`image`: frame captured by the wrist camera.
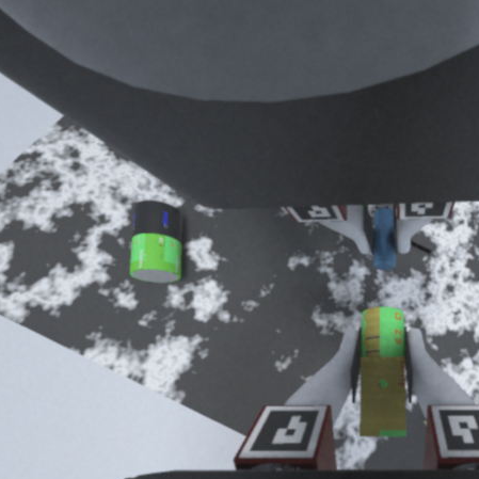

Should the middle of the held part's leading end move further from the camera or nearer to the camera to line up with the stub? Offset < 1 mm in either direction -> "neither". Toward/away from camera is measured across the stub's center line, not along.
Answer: further

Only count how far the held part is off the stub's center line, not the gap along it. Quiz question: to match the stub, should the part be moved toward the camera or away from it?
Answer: Away from it

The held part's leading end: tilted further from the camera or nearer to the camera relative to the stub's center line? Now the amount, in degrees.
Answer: further, 7°

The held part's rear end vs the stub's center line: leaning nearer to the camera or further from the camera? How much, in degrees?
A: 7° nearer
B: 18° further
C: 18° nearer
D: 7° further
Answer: A

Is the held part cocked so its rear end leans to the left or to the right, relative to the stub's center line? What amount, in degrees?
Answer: 0°
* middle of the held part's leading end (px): (382, 313)
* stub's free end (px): (384, 267)
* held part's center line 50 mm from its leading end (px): (383, 429)
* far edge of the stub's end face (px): (384, 270)
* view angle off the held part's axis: 71°
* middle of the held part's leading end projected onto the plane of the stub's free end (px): (383, 261)
